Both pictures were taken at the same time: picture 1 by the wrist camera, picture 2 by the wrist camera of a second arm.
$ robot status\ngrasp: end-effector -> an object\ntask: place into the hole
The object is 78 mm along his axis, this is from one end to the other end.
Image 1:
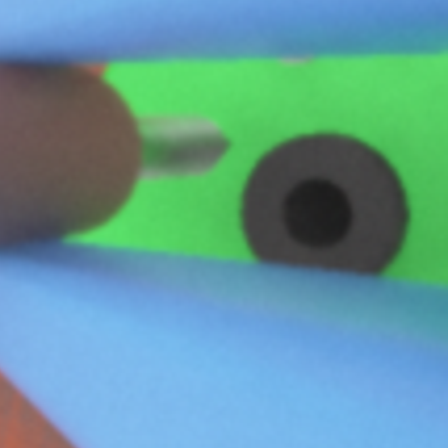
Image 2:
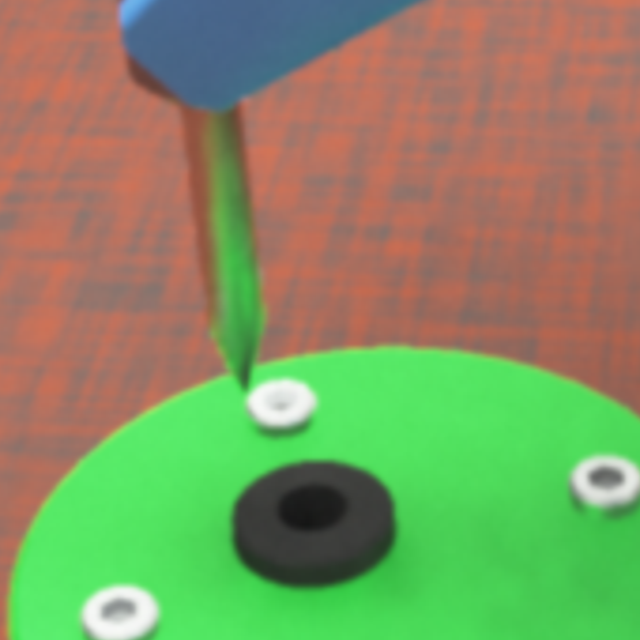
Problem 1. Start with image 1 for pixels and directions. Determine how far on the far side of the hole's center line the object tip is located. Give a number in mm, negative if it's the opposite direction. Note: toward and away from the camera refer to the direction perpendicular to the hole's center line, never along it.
3.7

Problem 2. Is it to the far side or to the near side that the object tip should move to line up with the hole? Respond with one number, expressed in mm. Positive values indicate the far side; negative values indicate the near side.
-3.7
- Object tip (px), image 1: (227, 144)
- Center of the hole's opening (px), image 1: (316, 213)
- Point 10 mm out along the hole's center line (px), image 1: (272, 219)
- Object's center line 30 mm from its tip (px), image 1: (52, 151)
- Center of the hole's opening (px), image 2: (312, 507)
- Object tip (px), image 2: (244, 391)
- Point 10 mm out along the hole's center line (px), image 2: (302, 399)
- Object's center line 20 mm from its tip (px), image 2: (217, 164)
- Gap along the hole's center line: 7.1 mm
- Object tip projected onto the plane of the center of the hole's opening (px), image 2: (252, 466)
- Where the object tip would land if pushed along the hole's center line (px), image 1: (260, 142)

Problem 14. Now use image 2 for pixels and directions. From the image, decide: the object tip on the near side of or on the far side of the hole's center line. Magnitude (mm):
Far side, 5.5 mm

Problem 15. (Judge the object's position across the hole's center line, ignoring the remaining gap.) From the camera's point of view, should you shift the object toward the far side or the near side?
The near side

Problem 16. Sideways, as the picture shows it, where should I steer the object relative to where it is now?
Further right
